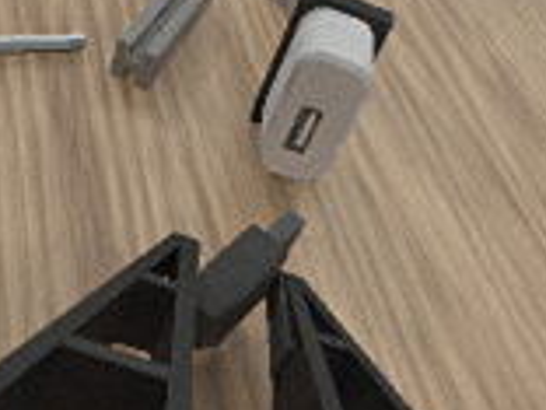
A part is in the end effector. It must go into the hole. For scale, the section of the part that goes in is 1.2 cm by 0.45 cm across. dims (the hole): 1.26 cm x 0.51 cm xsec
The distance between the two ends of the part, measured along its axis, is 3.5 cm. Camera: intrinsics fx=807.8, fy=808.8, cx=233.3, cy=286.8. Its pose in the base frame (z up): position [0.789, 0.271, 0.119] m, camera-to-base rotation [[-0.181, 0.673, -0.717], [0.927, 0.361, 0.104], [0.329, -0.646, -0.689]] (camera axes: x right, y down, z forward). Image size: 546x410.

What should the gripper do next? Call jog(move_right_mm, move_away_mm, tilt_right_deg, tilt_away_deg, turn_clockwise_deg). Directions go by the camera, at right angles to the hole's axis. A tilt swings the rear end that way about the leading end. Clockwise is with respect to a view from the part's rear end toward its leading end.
jog(0.7, -3.0, 25, 6, -1)

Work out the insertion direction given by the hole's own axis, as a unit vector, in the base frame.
[-1.00, -0.06, 0.00]

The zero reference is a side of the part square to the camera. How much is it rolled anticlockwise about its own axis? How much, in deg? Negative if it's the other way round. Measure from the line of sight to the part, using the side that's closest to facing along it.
13

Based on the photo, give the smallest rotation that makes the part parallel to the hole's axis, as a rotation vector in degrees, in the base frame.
[0, -1, 25]
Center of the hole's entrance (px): (302, 130)
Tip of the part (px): (287, 234)
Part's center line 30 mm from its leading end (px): (208, 309)
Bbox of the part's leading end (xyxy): [268, 207, 307, 259]
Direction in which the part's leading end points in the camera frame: [0.52, -0.50, 0.69]
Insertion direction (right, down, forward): [0.13, -0.69, 0.71]
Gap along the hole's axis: 34.4 mm
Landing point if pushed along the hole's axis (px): (298, 140)
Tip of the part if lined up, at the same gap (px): (291, 223)
